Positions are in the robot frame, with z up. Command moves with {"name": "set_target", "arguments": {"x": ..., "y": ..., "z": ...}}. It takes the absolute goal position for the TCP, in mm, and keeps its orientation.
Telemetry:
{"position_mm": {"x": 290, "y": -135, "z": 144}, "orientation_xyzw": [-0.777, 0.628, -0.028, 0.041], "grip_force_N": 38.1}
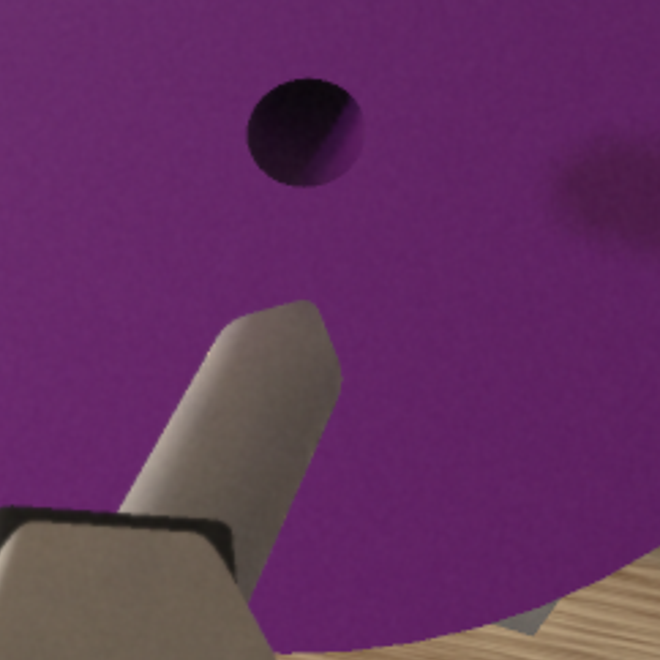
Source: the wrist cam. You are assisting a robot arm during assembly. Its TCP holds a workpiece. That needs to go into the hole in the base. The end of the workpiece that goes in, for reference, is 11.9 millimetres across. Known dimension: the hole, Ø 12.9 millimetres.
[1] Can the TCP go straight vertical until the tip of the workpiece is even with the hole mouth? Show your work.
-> Now at {"x": 290, "y": -135, "z": 144}
Move by {"x": 0, "y": 0, "z": -37}
x: 290 + 0 = 290
y: -135 + 0 = -135
z: 144 - 37 = 107
Answer: {"name": "set_target", "arguments": {"x": 290, "y": -135, "z": 107}}
